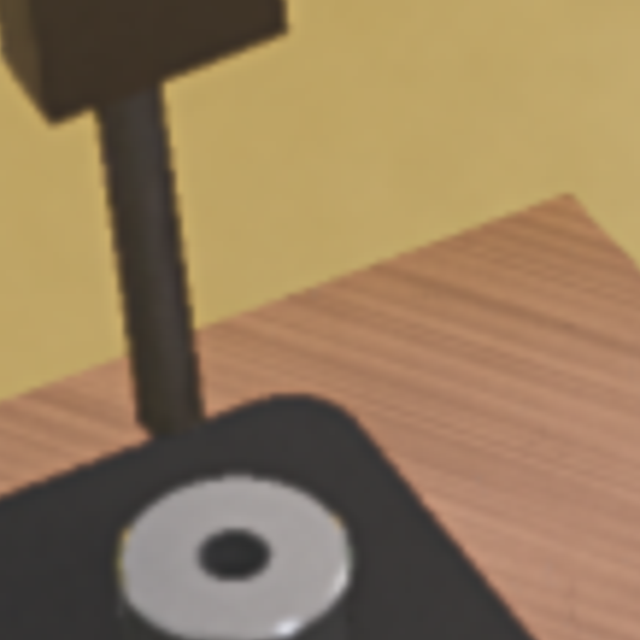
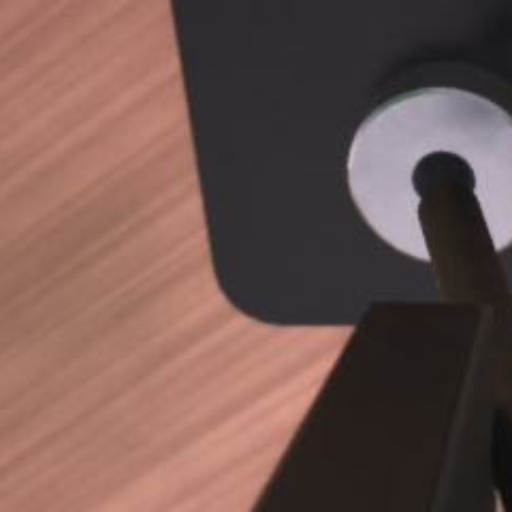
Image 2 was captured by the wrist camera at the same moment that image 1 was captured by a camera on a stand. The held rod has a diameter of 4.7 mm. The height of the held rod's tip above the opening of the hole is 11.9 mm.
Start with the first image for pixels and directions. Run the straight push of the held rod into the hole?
Not yet. Swing the held rod's rear end 4 degrees right and 15 degrees to the near side, pivoting on its leading end. Shift the held rod 4 mm right. Then slide it straight in.
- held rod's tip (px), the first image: (172, 425)
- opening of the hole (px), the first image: (233, 555)
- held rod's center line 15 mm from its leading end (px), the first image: (145, 224)
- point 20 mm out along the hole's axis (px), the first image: (224, 336)
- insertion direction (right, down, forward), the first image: [0.02, 0.82, 0.57]
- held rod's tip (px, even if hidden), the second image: (447, 207)
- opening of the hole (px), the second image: (443, 180)
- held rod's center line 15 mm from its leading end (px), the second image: (479, 306)
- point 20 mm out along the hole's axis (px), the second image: (410, 295)
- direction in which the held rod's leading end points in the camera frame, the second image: [-0.24, -0.54, 0.81]
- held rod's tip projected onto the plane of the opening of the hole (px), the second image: (465, 144)
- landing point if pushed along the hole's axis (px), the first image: (179, 553)
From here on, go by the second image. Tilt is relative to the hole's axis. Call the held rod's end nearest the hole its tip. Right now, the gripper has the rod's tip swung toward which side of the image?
Left
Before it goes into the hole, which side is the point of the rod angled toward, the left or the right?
It's angled toward the left.
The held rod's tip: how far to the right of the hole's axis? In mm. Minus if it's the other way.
1
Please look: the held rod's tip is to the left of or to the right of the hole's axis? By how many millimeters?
1 mm right
